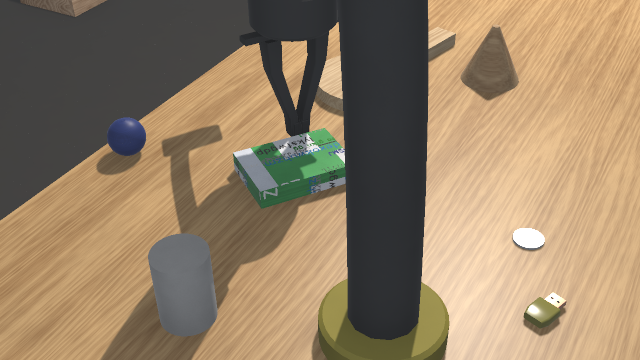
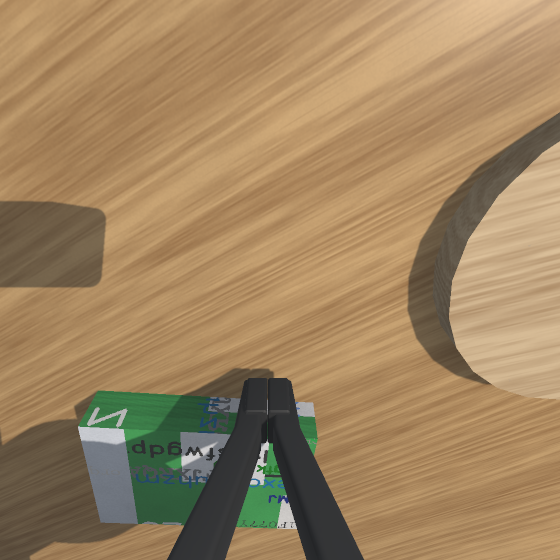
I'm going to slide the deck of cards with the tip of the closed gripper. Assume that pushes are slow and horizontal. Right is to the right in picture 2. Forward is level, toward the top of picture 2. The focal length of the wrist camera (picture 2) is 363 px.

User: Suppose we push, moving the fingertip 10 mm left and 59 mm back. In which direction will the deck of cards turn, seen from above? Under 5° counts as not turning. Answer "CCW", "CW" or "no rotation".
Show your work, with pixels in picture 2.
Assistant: The push goes from (267, 393) to (248, 485).
In picture 2, it goes mostly down.
The center of mass is at (204, 464).
The push's line passes right of the center of mass.
Pushing down, right of the center of mass, turns it clockwise.
Answer: CW

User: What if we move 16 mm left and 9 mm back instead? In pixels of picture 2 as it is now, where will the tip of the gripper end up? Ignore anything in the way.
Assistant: (228, 410)

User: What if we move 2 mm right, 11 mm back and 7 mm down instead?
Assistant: (274, 398)
